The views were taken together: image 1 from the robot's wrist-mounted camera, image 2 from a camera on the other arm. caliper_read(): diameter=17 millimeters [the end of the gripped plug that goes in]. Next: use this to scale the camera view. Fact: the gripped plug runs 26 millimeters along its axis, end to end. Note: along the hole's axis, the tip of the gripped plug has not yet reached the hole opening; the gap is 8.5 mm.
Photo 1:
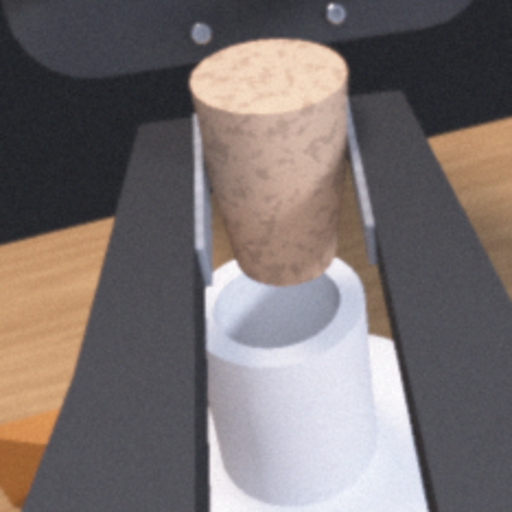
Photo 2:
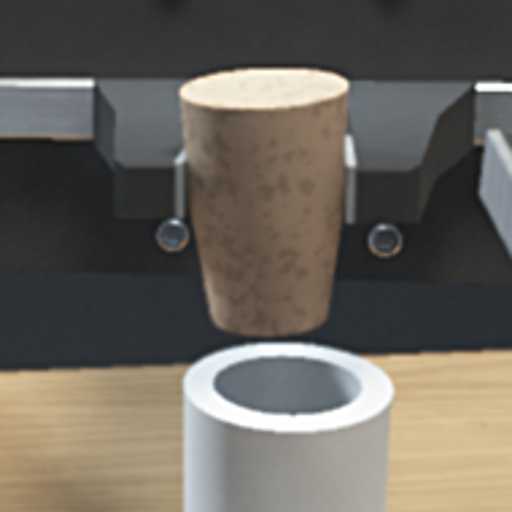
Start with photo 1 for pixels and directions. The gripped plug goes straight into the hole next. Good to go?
Not yet. Tilt the gripped plug's tail end 2° left, pivoting on its tip. Move the gripped plug 2.2 mm left. Then push it straight in.
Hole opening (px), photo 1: [276, 302]
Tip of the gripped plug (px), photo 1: [285, 253]
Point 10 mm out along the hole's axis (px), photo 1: [267, 244]
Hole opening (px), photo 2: [287, 384]
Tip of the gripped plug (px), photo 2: [269, 314]
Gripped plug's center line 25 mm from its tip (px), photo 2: [263, 100]
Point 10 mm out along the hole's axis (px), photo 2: [289, 304]
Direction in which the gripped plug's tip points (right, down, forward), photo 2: [0.07, 0.94, 0.34]
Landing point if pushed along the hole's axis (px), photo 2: [267, 382]
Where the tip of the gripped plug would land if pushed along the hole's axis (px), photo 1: [293, 302]
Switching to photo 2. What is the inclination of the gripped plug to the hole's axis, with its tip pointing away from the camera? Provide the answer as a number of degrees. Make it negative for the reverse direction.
0
